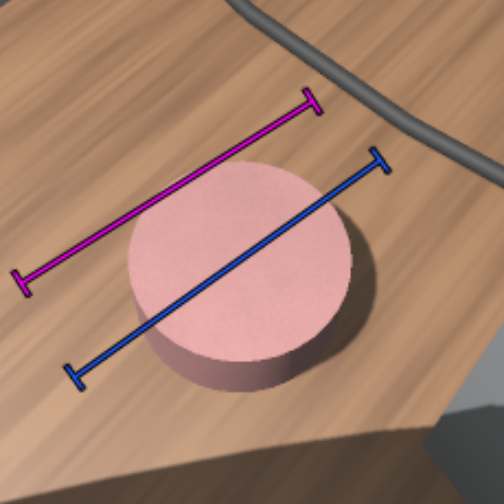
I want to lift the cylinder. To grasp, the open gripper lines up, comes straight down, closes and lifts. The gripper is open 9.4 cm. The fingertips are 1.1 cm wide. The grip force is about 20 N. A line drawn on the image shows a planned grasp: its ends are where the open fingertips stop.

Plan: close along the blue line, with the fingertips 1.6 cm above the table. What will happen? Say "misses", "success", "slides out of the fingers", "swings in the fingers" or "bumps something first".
success
